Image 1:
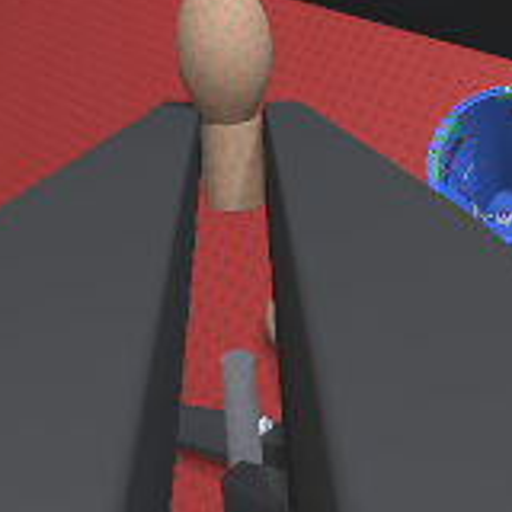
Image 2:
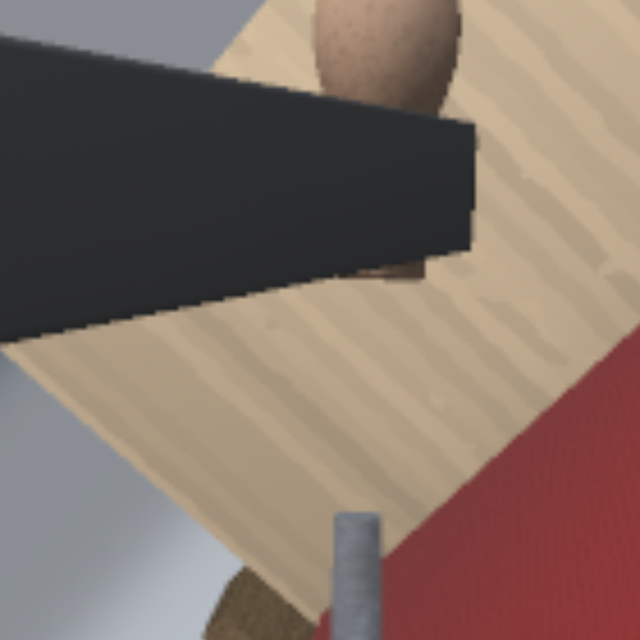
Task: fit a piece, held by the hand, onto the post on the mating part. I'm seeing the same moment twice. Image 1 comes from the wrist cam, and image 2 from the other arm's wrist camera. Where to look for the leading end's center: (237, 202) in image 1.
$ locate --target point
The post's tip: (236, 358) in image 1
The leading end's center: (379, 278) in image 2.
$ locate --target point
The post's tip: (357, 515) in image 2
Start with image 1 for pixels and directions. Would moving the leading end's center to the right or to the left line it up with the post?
Left

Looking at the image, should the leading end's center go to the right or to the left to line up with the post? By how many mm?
Left, 3 mm

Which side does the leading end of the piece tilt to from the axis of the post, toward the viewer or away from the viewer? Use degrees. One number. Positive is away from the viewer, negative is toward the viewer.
-1

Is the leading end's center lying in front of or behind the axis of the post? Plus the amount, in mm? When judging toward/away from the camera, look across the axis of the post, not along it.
Behind, 1 mm

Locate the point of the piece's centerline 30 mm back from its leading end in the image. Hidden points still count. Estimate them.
(222, 38)

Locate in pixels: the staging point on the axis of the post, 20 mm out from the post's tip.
(227, 255)

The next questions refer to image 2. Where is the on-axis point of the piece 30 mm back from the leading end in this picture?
(387, 16)

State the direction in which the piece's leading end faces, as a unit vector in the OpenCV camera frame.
[-0.03, 0.99, 0.15]

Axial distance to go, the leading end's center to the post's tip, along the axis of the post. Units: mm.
29 mm

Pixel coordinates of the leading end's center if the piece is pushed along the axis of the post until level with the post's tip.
(375, 518)

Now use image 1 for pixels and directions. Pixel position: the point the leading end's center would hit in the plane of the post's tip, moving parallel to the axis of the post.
(250, 355)

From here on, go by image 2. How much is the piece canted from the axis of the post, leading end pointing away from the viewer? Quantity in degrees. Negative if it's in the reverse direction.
-1
